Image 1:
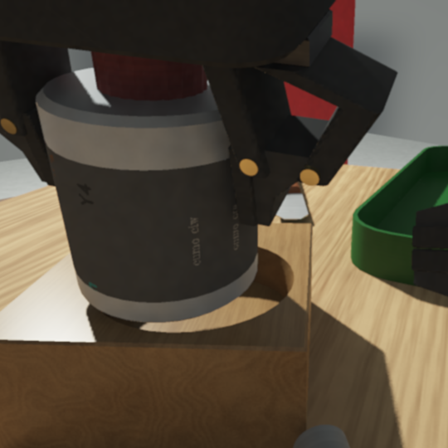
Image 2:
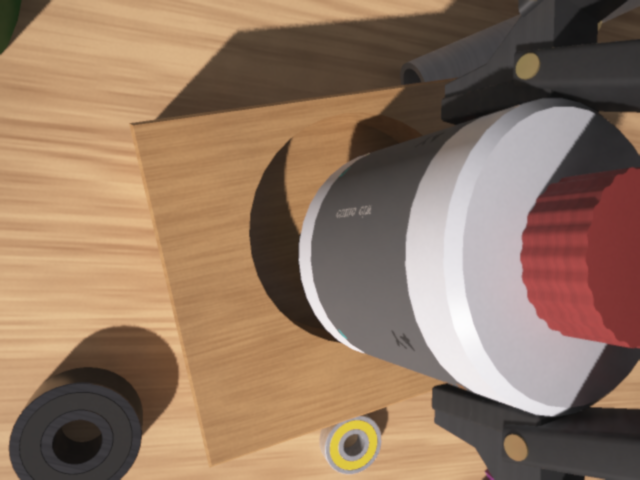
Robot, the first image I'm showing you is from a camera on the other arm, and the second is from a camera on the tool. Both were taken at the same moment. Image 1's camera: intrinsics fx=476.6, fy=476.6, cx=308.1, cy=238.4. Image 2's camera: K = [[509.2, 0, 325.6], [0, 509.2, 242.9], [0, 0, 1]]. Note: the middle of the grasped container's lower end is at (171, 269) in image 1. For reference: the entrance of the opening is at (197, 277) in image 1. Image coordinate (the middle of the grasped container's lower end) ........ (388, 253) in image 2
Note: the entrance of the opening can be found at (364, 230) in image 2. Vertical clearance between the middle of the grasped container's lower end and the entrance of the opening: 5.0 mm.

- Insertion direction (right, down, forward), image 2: [-0.32, -0.08, 0.95]
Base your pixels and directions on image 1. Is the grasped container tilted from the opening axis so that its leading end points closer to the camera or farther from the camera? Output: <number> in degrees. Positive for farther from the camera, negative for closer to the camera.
9
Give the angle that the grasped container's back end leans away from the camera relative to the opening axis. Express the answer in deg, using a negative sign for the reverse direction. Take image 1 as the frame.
-9
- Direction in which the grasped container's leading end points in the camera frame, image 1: [-0.07, 0.85, 0.52]
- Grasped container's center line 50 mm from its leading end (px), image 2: (530, 255)
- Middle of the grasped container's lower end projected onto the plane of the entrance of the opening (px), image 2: (381, 252)
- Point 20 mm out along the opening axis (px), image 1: (193, 223)
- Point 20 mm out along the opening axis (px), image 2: (395, 234)
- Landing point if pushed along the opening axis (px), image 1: (173, 282)
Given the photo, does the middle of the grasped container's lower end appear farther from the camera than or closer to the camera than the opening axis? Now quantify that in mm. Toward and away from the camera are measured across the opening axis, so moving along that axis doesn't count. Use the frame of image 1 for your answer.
Closer, 1.7 mm
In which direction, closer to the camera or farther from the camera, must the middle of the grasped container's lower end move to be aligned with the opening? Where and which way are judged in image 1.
Farther
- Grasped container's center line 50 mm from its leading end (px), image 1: (157, 123)
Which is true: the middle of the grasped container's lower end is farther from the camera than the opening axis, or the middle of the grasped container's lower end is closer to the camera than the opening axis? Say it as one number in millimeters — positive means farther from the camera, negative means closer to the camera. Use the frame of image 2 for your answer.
6.5
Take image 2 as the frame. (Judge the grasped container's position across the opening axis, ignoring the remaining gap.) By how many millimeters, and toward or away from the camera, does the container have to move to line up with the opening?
6.5 mm toward the camera.
